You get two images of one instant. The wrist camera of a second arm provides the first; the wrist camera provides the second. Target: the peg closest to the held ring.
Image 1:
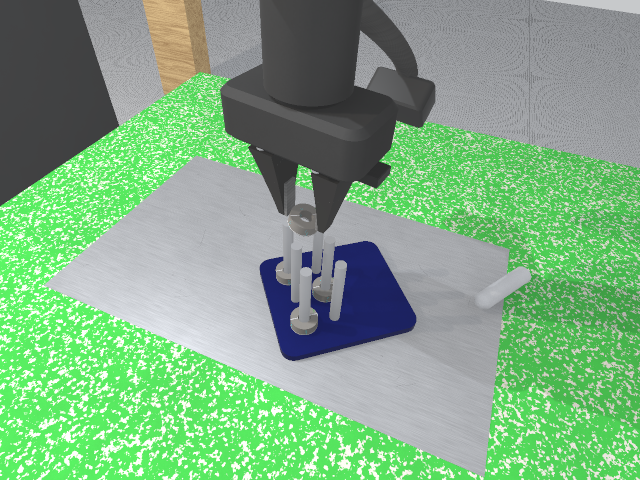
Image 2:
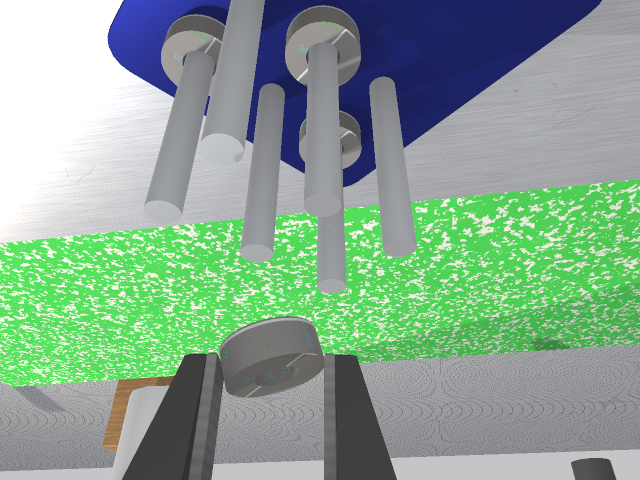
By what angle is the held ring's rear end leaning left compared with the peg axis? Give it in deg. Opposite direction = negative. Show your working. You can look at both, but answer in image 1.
Leading end at [303, 223]
10 mm back along its center line: [307, 214]
If it were straight, that would be at [303, 211]
The difference has a component of 3.8 px right
At about 1.62 px/mm, that's 3.8 / 1.62 = 2.3 mm
Its rear end leans asin(2.3 / 10) = 13° that way, so its leading end points left
=> -13
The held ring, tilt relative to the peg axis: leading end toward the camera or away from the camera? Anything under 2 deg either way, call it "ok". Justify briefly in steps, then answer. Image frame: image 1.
Leading end at [303, 223]
10 mm back along its center line: [307, 214]
If it were straight, that would be at [303, 211]
The difference has a component of 1.6 px toward the camera
At about 1.07 px/mm, that's 1.6 / 1.07 = 1.5 mm
Its rear end leans asin(1.5 / 10) = 9° that way, so its leading end points away from the camera
=> away
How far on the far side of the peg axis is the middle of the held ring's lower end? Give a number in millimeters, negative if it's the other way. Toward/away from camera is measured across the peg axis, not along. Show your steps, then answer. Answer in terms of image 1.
Image 1: leading end at [303, 223], peg at [296, 245]
Image 2: leading end at [268, 340], peg at [256, 253]
Let g be the gap along the axis, d the offset away from image 1's camera, and s the offset to the right in image 1
s ≈ 4.0 mm
In image 1 it looks 14.1 mm out along the axis: 0.7 g + 0.72 d - 0.01 s = 14.1
In image 2 it looks 17.7 mm out along the axis: 0.84 g - 0.4 d - 0.37 s = 17.7
Solving: g = 22.0 mm, d = -1.7 mm
=> -1.7
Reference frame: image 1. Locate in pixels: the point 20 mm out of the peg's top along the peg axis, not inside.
[296, 224]
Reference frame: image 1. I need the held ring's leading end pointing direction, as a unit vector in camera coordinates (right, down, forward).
[-0.29, 0.57, 0.77]
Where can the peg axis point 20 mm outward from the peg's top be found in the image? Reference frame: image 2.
[248, 332]
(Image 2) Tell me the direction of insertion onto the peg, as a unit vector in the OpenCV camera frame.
[0.00, -0.82, 0.57]
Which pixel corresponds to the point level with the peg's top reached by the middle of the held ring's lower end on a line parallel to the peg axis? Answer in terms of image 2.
[274, 251]
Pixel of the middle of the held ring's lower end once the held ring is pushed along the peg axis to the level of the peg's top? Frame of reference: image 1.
[302, 247]
